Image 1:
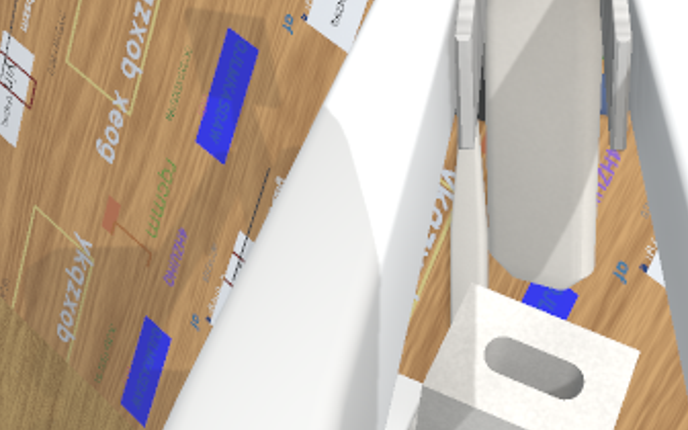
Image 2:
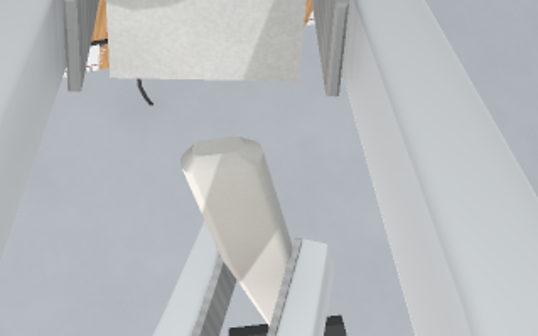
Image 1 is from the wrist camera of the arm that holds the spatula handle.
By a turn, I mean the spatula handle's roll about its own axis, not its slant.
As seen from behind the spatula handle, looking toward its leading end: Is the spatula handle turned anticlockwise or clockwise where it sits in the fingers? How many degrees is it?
Clockwise, 21°

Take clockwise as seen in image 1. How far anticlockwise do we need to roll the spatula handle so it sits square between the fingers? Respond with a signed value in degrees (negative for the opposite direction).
+21

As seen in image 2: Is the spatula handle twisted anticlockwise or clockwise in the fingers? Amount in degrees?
Anticlockwise, 21°
